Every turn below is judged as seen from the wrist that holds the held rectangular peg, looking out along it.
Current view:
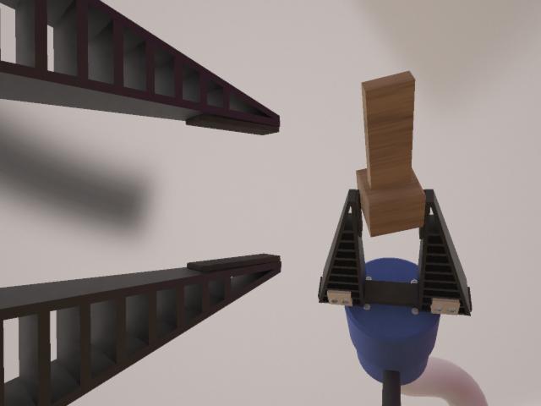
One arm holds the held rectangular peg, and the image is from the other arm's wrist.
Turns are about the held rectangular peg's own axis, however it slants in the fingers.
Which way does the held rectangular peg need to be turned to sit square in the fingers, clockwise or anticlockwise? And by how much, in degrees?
17° anticlockwise
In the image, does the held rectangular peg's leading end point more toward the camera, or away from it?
Toward
